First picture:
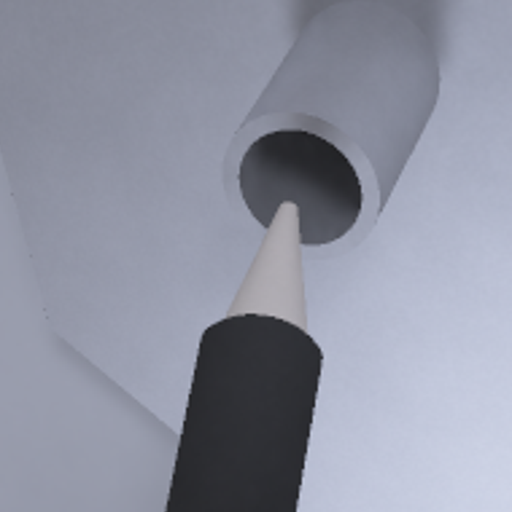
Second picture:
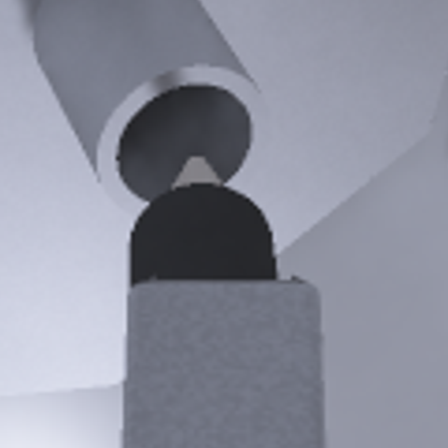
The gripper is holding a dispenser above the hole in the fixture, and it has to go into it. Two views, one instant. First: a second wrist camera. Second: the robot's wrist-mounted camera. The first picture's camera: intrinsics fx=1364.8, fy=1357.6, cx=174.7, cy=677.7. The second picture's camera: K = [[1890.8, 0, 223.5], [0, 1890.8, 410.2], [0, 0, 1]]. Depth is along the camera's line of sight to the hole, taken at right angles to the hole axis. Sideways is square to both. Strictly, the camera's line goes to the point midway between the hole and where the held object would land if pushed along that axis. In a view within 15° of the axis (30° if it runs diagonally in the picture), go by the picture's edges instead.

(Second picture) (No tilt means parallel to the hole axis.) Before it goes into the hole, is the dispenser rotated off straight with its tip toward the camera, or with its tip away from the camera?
It's rotated with its tip away from the camera.
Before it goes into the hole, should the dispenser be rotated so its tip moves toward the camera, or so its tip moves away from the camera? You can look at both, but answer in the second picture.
It should be rotated so its tip moves toward the camera.
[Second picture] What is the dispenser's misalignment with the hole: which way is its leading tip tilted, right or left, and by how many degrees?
Right, 11 degrees
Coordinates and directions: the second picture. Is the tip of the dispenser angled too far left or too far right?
Too far right
